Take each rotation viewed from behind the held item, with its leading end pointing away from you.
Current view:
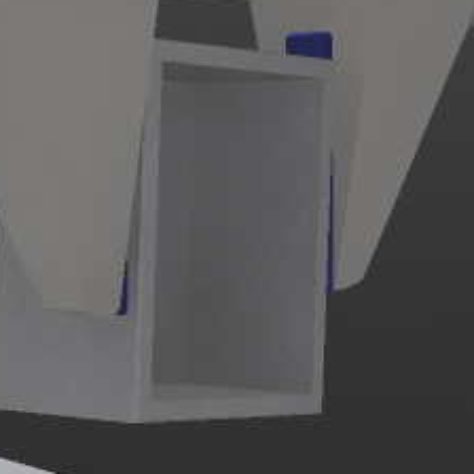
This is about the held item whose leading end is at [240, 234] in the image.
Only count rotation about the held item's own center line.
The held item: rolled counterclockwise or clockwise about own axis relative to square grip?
counterclockwise
